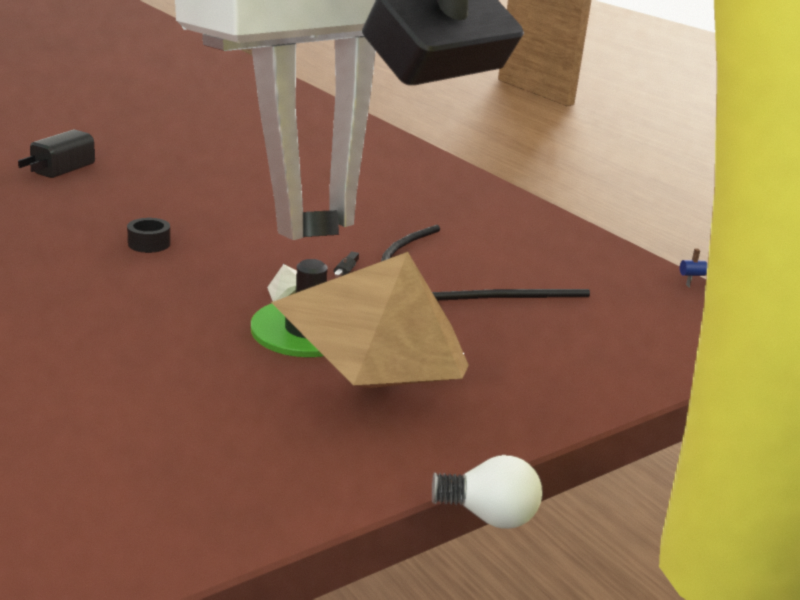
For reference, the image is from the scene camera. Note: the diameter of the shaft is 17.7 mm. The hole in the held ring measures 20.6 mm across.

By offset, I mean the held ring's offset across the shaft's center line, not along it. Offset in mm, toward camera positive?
-6.1 mm

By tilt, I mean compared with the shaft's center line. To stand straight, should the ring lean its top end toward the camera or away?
toward

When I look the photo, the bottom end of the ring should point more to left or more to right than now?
left
